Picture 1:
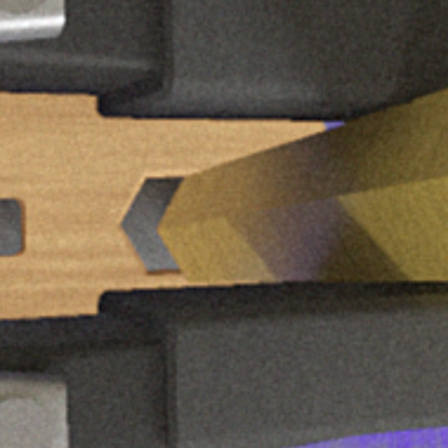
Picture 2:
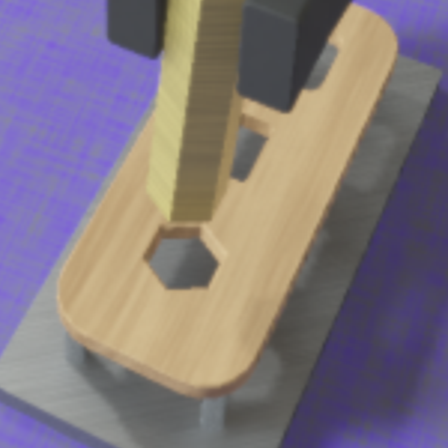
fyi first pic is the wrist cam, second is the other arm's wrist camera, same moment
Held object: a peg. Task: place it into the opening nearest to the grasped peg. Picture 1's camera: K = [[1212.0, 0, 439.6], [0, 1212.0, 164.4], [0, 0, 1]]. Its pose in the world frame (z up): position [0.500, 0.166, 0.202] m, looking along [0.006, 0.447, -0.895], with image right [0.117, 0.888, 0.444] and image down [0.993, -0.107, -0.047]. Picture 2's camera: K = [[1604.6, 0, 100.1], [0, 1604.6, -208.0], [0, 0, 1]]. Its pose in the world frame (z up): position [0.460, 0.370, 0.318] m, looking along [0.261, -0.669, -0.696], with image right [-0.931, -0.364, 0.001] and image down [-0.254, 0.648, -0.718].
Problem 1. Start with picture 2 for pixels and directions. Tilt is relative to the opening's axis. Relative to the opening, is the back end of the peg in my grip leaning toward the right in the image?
Yes
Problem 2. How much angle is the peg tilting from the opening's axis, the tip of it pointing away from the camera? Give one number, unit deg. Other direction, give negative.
0
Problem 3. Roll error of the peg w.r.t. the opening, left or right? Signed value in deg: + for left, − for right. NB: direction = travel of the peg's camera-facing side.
0
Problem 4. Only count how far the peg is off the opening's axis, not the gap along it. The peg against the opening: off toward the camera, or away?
away
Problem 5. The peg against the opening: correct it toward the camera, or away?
toward the camera
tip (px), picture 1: (217, 228)
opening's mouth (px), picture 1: (175, 222)
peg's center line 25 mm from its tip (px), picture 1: (278, 218)
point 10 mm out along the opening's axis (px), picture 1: (194, 222)
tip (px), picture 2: (186, 190)
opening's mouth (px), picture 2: (185, 255)
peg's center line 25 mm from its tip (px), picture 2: (198, 115)
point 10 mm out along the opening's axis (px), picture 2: (187, 229)
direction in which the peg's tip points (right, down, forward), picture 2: [-0.04, 0.71, 0.70]
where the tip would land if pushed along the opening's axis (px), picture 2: (182, 252)
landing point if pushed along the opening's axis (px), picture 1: (173, 228)
